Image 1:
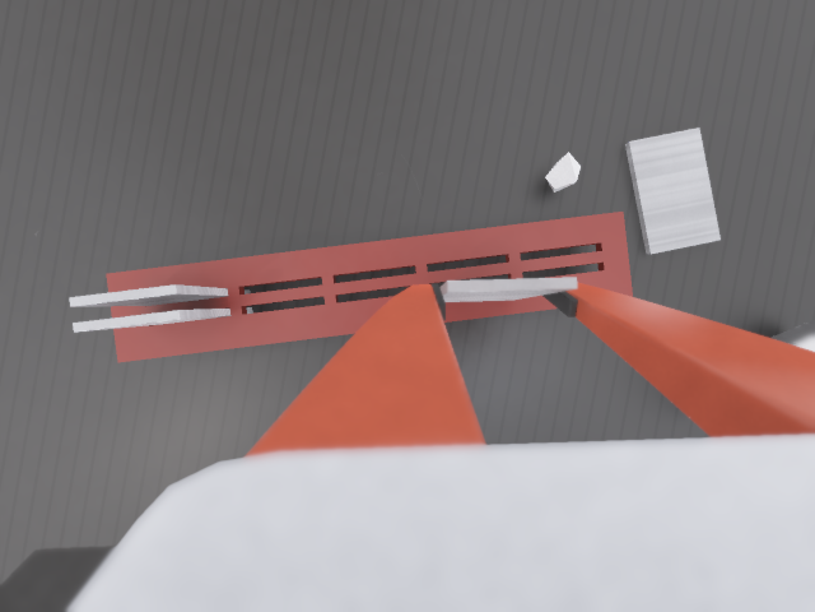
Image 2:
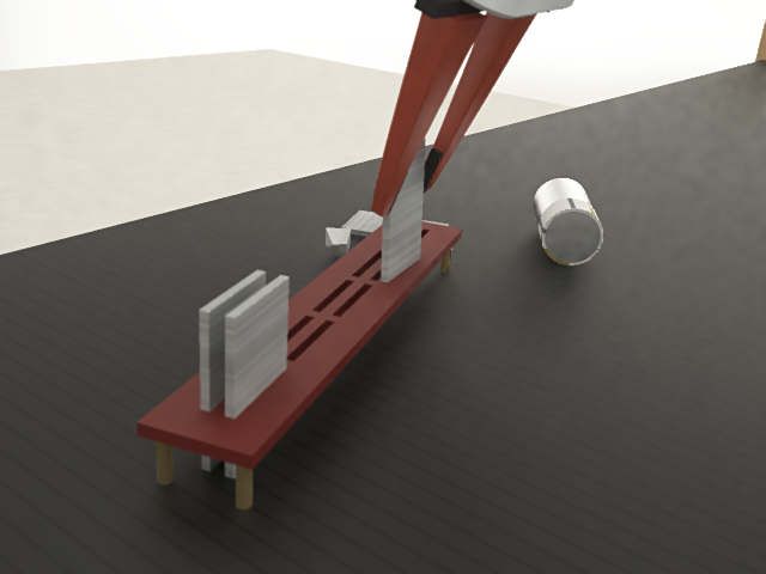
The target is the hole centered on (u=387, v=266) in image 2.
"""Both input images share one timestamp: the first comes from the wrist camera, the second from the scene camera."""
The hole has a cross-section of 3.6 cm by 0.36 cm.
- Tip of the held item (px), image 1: (471, 297)
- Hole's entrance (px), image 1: (470, 282)
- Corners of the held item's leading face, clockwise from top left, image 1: (430, 295), (512, 293), (512, 300), (431, 302)
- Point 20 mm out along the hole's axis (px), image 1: (480, 279)
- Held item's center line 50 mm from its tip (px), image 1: (505, 286)
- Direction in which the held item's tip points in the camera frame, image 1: [-0.01, 0.04, 1.00]
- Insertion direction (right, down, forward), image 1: [-0.01, -0.01, 1.00]
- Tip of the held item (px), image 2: (401, 269)
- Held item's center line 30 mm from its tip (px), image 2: (403, 205)
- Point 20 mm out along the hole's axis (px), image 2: (390, 225)
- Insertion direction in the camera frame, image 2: [-0.07, 0.92, 0.39]
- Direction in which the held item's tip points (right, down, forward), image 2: [-0.03, 0.93, 0.37]
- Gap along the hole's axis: 0.3 mm
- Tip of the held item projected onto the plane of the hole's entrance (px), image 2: (401, 269)
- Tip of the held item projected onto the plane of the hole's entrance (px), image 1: (471, 297)

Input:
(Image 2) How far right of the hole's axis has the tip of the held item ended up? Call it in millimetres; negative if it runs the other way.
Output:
+6.3

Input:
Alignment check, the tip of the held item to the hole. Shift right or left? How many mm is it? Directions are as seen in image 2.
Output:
Left, 6.3 mm

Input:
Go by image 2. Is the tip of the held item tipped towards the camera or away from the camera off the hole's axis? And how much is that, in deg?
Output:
Towards, 1°

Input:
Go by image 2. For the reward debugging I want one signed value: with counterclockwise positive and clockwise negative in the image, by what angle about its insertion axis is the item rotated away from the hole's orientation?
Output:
-5°

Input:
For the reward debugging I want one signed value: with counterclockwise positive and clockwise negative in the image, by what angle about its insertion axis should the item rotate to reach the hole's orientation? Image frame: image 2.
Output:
5°

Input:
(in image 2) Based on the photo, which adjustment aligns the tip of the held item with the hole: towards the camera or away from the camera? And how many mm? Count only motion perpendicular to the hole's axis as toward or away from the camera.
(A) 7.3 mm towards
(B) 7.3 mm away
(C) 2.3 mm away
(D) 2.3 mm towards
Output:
C

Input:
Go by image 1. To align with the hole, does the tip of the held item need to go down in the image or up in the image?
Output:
Up

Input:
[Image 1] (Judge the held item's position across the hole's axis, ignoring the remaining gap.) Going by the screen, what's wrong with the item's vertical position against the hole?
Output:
It's low
